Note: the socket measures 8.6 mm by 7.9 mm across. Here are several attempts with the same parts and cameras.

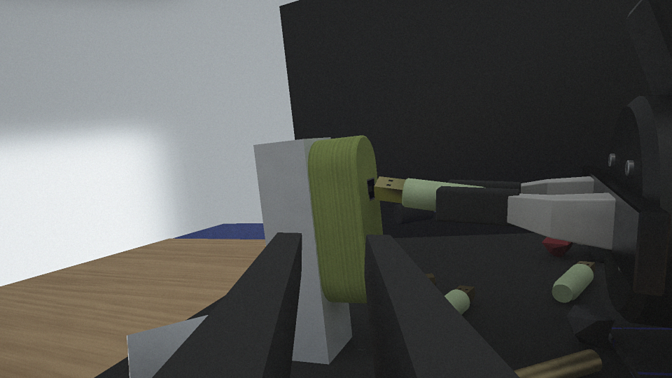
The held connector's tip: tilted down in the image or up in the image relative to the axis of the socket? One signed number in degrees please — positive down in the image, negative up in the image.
-11
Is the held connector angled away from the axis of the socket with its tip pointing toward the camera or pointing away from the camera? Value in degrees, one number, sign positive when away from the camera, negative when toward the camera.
-5
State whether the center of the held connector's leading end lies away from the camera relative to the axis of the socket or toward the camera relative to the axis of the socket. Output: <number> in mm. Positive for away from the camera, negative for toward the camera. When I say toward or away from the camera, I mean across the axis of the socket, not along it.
-0.1
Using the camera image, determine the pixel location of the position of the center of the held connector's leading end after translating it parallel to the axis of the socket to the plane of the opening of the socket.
(371, 189)
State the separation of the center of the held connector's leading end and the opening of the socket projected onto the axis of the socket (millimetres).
2.2 mm

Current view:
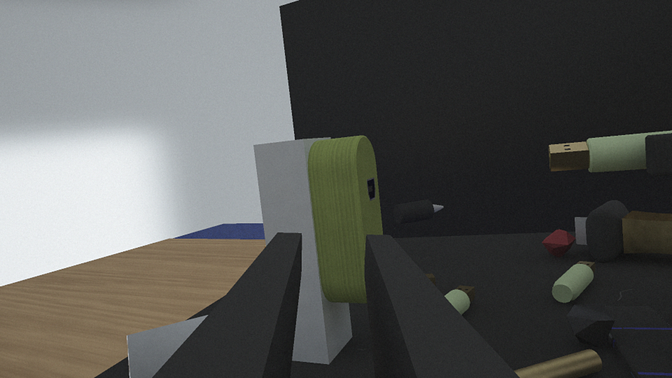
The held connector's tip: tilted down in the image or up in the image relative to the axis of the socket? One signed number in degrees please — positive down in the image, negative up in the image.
0
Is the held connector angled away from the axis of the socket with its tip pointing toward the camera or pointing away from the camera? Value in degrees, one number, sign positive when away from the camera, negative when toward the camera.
0
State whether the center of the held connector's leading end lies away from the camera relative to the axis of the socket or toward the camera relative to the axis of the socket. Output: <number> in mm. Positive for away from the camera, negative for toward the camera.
-2.7
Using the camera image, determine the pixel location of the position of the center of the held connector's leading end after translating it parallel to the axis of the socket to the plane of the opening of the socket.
(368, 173)
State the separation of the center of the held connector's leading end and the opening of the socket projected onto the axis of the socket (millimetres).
67.6 mm

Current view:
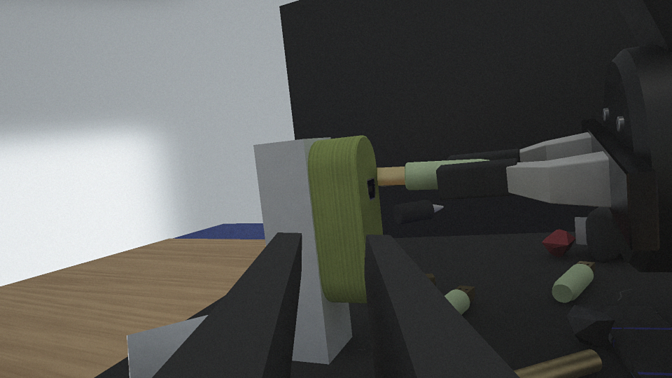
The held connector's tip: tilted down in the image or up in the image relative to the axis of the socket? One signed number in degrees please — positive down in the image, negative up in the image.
-2
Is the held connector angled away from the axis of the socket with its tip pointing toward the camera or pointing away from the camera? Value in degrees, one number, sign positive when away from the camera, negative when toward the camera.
-4
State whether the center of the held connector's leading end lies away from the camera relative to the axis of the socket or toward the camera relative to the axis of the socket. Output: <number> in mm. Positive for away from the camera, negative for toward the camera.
4.7
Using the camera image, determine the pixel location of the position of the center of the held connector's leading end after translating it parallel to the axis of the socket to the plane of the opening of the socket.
(374, 177)
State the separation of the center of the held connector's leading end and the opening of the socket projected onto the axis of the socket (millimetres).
2.1 mm

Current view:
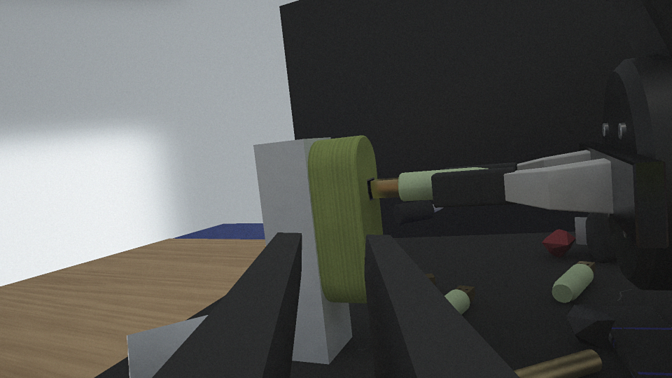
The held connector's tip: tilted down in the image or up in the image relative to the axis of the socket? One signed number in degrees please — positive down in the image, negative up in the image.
0
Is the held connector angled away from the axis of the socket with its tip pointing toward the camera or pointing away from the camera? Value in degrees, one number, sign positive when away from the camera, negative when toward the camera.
0
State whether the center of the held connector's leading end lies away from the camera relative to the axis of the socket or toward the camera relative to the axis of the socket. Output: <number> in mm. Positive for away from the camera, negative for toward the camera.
0.0
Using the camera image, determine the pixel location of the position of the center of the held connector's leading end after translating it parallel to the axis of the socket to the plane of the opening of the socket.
(371, 189)
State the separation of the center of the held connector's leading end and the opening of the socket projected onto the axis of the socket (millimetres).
1.0 mm
